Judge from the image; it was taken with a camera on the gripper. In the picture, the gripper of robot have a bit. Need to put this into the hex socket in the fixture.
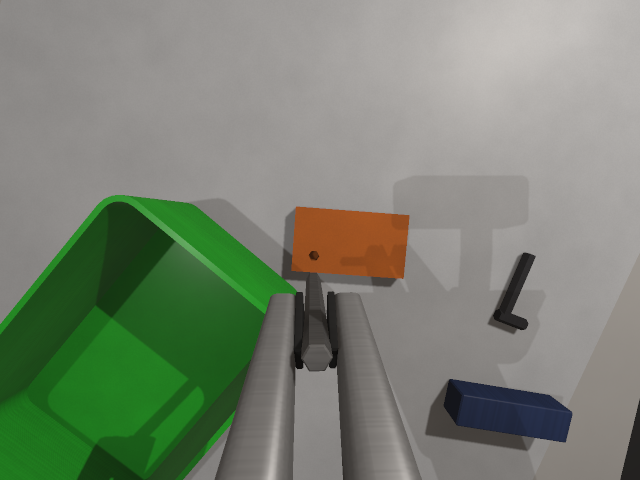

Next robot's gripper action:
Roll the bit 5° clockwise, as seen from its back end. Shift the bit 3.7 mm up in the image. Then guide it straight in.
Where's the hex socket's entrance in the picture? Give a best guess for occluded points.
(313, 255)
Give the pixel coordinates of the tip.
(313, 278)
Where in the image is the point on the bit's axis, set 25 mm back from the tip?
(314, 292)
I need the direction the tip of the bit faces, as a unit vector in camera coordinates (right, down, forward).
[-0.03, -0.07, 1.00]
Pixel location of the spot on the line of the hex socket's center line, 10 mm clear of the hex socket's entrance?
(313, 257)
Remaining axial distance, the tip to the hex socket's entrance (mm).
Hard to tell from nearly end-on: probably 44 to 63 mm. A side view would help.
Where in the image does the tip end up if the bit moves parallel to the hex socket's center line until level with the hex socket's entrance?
(313, 262)
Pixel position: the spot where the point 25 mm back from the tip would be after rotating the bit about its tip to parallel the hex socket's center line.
(313, 292)
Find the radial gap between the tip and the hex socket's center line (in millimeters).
3.7
